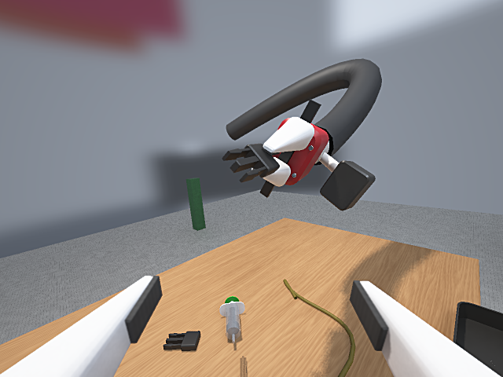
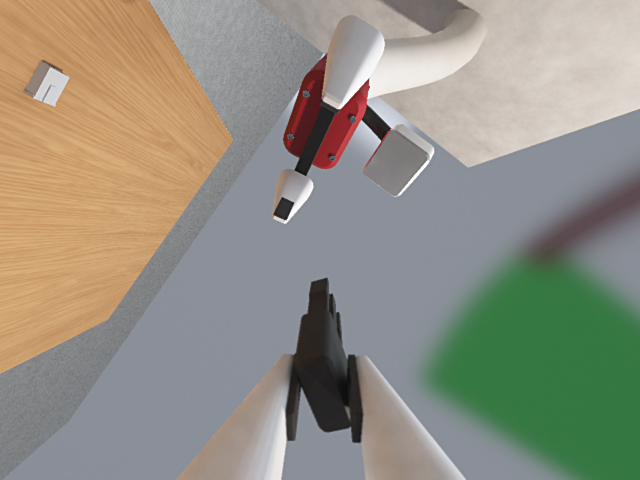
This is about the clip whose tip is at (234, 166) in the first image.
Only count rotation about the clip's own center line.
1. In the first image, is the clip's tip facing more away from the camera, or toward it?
toward
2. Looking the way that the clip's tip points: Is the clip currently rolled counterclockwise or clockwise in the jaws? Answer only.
counterclockwise
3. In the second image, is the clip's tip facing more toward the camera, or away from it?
away
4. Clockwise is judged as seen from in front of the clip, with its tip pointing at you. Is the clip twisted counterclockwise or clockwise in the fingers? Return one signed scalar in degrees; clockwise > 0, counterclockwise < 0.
18
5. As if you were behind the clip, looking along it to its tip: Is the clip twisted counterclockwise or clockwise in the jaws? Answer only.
counterclockwise
